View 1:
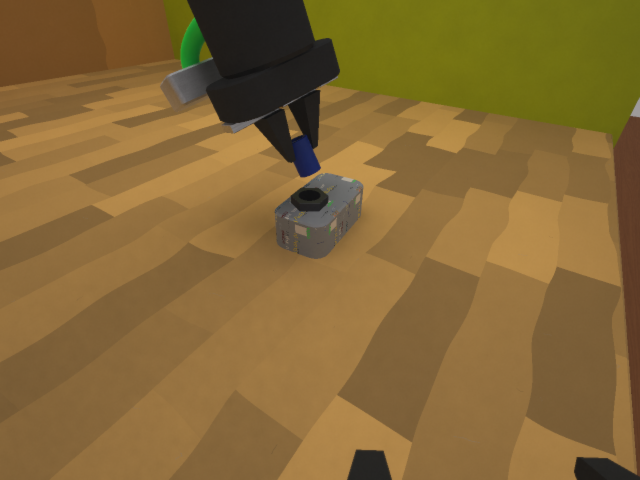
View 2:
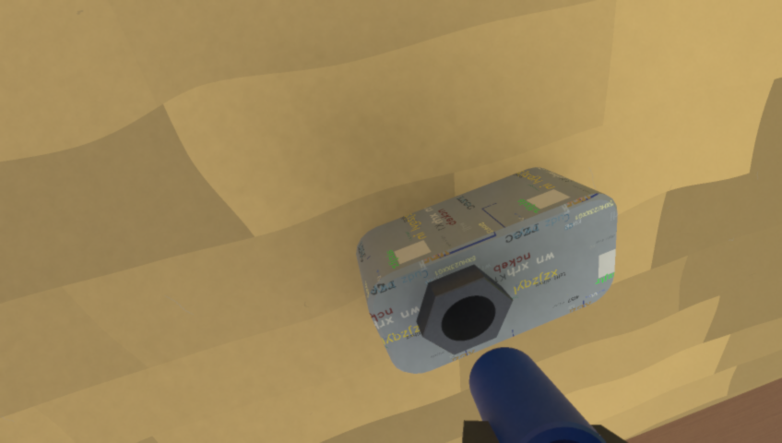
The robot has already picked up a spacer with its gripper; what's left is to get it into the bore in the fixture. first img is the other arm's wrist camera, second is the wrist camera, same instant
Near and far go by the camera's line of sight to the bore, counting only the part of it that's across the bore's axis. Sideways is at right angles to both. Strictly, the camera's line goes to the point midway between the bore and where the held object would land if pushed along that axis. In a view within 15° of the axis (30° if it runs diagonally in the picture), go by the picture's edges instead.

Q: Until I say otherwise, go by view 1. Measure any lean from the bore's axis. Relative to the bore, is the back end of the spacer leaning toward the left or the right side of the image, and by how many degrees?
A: Toward the left side, 24.1 degrees
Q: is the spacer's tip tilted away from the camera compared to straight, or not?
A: no
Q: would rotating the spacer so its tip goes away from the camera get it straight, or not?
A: yes
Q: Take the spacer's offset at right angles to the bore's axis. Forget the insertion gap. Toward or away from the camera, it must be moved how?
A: Away from the camera
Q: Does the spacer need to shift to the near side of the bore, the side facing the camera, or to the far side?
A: far
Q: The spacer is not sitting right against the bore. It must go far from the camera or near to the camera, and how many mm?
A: Far from the camera, by 1 mm.
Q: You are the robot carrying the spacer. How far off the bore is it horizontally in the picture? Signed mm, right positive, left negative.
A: +1 mm
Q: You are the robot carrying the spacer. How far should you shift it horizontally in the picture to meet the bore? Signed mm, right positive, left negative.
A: -1 mm
